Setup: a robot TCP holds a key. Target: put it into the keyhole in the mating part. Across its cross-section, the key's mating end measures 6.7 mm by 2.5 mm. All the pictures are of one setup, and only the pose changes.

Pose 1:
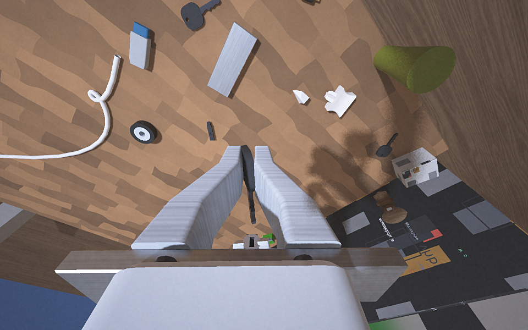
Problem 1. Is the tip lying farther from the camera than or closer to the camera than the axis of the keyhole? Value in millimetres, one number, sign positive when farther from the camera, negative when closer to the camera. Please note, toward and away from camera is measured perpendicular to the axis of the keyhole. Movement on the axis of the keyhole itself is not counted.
-0.2
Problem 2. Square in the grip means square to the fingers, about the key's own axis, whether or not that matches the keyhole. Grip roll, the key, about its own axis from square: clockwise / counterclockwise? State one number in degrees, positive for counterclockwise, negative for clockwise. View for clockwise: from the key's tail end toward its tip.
14.8
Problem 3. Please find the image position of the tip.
(253, 222)

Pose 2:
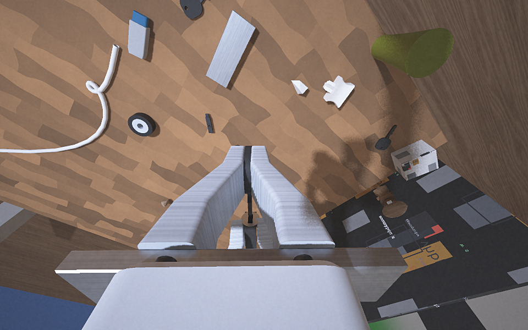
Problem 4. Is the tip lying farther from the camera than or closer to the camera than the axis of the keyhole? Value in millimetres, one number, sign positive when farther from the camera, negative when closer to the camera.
0.0
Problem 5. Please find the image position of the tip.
(250, 214)

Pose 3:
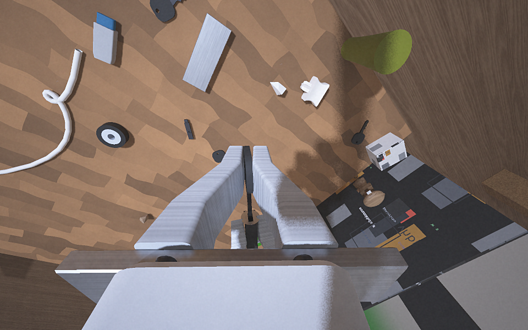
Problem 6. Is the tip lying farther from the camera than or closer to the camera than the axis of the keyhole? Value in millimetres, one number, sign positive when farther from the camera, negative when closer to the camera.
0.0
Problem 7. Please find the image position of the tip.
(249, 216)

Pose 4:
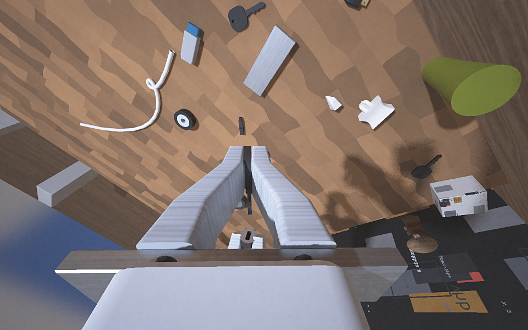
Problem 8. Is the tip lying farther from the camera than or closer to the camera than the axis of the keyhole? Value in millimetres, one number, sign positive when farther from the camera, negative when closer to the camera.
-0.4
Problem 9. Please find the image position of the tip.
(249, 213)

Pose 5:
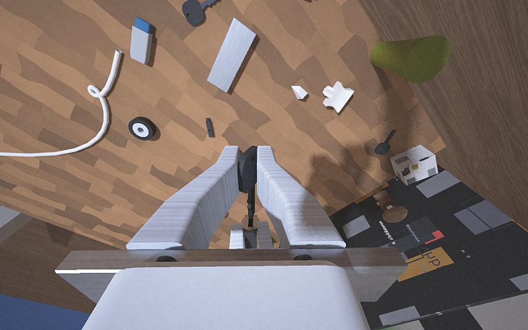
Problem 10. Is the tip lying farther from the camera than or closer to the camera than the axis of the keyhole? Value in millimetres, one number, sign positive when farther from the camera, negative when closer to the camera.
-0.1
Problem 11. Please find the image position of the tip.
(251, 217)

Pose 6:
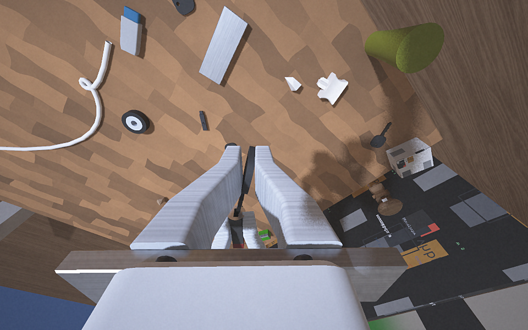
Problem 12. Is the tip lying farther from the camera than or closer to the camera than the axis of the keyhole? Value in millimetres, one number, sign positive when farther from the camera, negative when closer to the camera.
0.4
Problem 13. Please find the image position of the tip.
(238, 211)

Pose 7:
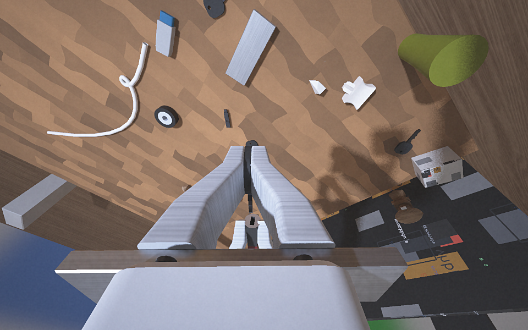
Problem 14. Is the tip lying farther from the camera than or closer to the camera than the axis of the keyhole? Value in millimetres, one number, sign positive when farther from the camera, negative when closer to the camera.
-4.5
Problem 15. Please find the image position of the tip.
(250, 211)

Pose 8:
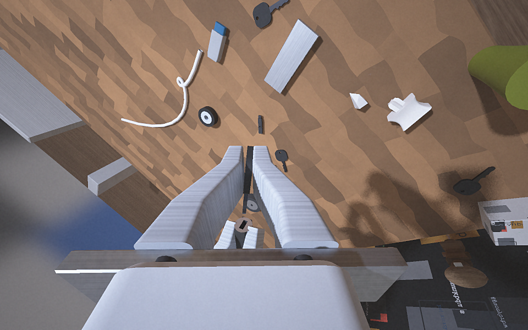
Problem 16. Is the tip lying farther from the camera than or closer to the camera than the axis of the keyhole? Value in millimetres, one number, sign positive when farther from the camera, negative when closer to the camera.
1.1
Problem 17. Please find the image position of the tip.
(244, 212)
